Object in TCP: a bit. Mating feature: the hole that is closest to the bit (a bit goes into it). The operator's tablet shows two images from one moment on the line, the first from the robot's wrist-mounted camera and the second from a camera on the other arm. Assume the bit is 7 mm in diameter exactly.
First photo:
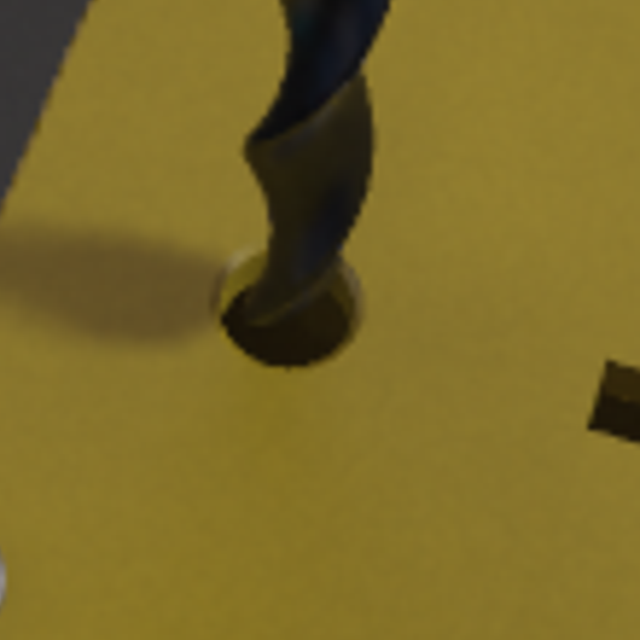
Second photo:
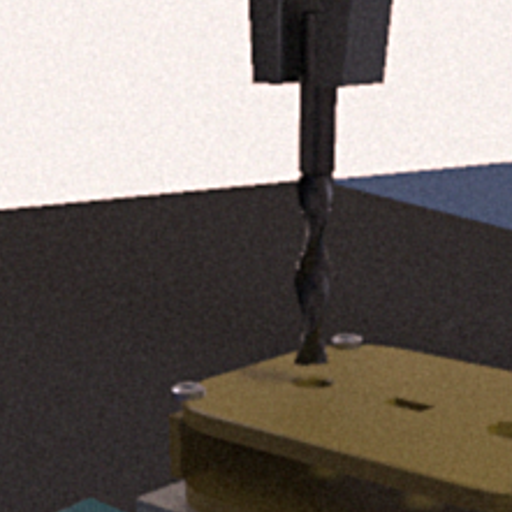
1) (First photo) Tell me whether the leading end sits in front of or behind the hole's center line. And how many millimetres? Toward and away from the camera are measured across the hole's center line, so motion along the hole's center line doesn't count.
1 mm in front

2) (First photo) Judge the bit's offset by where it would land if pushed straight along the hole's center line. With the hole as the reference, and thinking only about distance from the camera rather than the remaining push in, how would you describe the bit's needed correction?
Further from the camera

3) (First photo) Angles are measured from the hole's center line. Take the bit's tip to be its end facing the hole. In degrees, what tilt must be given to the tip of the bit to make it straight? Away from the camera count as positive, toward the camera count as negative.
+3°

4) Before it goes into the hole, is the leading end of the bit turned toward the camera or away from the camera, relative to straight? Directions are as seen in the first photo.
toward

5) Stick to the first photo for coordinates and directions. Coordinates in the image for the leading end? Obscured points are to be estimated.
(293, 284)

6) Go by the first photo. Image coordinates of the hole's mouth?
(287, 302)

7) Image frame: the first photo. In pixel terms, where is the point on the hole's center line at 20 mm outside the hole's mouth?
(305, 117)

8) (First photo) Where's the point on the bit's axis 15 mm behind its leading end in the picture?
(309, 132)

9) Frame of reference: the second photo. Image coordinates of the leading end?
(311, 363)

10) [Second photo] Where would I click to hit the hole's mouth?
(312, 382)

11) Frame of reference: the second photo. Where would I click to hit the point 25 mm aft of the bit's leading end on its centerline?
(314, 231)

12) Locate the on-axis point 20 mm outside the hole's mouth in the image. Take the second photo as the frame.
(312, 279)

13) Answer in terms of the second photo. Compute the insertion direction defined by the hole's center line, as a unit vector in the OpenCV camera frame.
[0.03, 0.95, 0.31]

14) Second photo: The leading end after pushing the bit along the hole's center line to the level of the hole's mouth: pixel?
(311, 383)

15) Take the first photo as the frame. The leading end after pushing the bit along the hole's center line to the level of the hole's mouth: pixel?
(289, 318)
